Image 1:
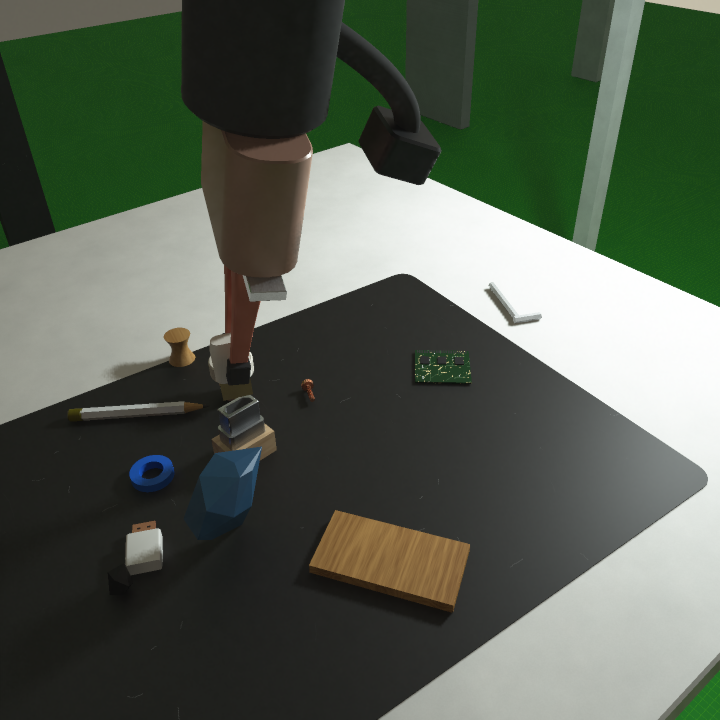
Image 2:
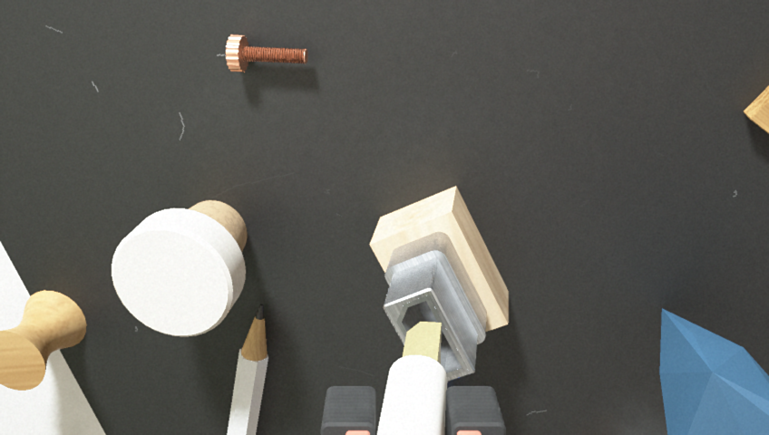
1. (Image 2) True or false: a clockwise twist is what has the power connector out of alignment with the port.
True

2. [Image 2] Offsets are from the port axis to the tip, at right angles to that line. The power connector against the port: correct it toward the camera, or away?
away

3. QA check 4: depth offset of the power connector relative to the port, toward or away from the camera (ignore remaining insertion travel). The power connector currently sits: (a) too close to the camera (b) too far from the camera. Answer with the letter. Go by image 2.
a

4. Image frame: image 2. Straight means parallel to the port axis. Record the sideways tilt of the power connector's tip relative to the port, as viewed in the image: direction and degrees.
Left, 2°

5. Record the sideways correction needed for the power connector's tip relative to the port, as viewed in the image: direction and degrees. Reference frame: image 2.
Right, 2°
